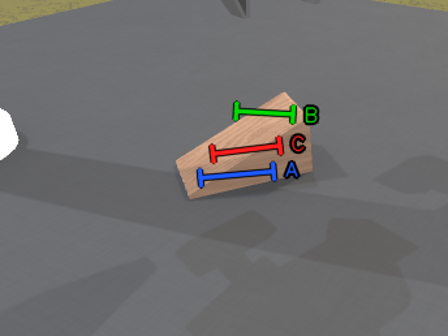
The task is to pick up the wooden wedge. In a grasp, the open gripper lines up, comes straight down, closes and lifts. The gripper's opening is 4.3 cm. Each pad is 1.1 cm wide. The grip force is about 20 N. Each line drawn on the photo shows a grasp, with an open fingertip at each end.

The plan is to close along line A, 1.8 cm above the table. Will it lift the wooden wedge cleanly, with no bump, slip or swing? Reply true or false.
false
